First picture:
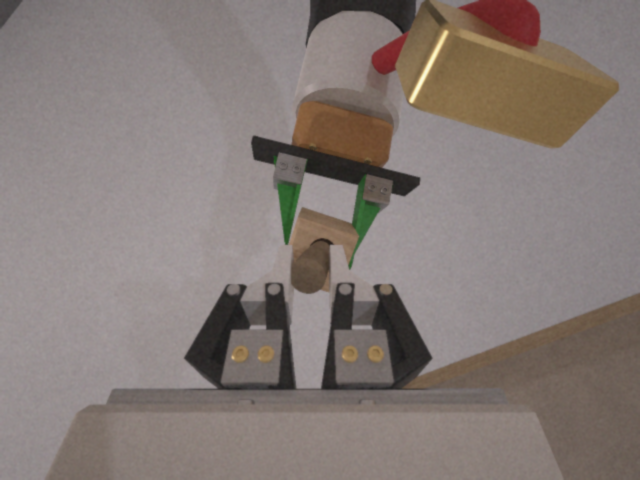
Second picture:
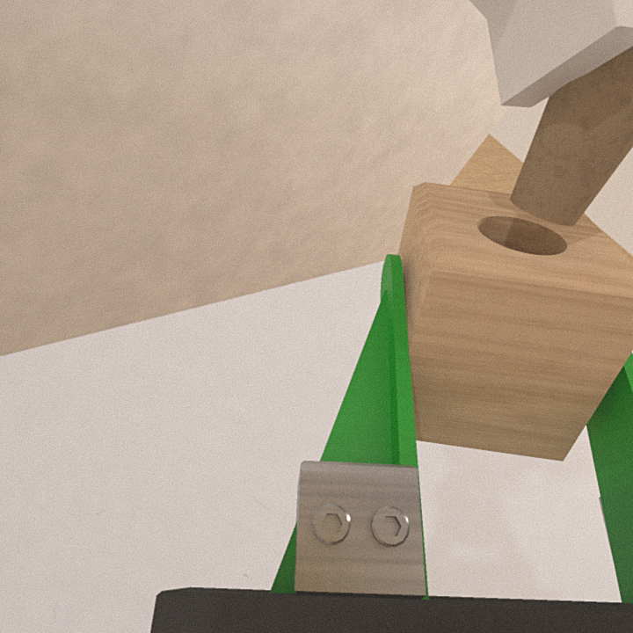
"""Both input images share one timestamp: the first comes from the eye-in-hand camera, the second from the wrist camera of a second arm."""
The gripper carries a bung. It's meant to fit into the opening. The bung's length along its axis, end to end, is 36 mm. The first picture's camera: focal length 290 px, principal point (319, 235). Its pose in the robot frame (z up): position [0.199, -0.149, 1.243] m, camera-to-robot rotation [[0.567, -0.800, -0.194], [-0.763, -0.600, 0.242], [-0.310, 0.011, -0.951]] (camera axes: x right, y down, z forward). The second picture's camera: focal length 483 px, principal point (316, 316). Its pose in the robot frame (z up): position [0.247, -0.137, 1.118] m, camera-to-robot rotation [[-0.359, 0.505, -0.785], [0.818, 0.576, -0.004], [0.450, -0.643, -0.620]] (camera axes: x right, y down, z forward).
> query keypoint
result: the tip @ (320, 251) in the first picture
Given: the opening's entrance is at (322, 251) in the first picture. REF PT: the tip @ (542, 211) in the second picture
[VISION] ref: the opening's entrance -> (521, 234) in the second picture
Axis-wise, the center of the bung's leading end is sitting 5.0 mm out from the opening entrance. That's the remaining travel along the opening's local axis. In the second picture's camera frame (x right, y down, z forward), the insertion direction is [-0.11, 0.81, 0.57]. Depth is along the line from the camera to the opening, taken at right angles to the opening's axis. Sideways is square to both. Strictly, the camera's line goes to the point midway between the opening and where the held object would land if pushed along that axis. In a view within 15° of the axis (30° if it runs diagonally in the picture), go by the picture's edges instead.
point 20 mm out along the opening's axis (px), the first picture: (322, 263)
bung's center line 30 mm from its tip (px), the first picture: (310, 271)
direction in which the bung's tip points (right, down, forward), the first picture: [0.16, -0.23, 0.96]
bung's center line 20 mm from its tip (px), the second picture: (613, 80)
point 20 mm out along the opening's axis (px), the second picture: (568, 111)
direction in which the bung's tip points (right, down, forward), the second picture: [-0.26, 0.81, 0.53]
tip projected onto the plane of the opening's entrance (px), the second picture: (530, 238)
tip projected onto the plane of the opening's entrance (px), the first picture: (320, 248)

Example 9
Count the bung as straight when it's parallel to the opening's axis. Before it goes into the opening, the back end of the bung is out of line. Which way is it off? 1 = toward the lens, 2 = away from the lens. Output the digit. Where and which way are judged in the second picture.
2

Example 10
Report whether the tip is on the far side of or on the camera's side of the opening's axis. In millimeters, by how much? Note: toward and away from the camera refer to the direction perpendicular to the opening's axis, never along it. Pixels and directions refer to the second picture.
camera's side, 0.7 mm

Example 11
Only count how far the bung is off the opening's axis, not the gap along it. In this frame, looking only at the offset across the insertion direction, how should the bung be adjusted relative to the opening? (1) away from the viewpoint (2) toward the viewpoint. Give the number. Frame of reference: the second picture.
1

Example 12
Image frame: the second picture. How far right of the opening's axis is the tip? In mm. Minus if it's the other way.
1.7

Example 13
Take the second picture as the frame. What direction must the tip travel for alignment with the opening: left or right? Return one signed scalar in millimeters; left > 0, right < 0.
1.7

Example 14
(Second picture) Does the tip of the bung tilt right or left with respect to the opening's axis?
left
